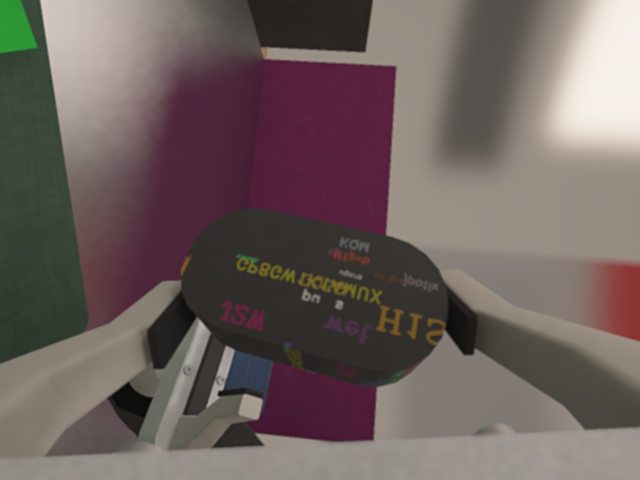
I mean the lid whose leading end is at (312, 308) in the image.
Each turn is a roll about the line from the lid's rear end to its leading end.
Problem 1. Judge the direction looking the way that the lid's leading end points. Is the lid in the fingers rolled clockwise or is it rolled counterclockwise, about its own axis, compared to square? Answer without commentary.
clockwise
